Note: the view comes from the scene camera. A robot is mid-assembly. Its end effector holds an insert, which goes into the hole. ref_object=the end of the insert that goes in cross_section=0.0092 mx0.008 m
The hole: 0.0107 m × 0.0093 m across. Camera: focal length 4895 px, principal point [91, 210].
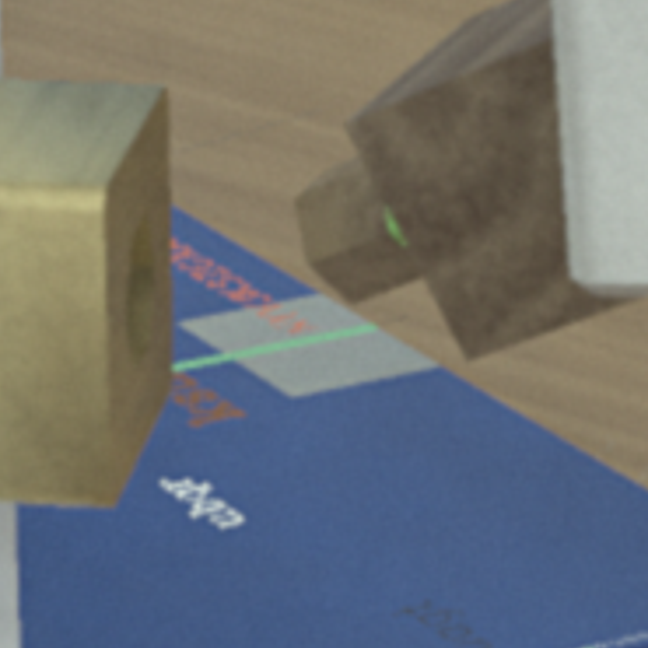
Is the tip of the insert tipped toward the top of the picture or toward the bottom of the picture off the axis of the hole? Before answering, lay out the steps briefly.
Tip at [335, 238]
10 mm back along its center line: [460, 189]
If it were straight, that would be at [491, 244]
The difference has a component of 53.4 px toward the top of the picture
At about 15.84 px/mm, that's 53.4 / 15.84 = 3.4 mm
Its back end leans asin(3.4 / 10) = 20° that way, so its tip points toward the bottom of the picture
So: down

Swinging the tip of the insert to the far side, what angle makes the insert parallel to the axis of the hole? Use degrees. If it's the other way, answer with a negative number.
-27

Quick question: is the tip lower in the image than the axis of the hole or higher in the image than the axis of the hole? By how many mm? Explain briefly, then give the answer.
Tip at [335, 238], hole at [140, 292]
Gap along the axis ≈ 12.8 mm
Pushed straight in, it lands at [138, 230]
Its miss has a component of 62.2 px toward the top of the picture
Scale that way ≈ 15.49 px/mm
Offset = 62.2 / 15.49 = 4.0 mm
So: 4.0 mm higher
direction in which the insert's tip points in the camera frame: [-0.75, 0.31, 0.58]
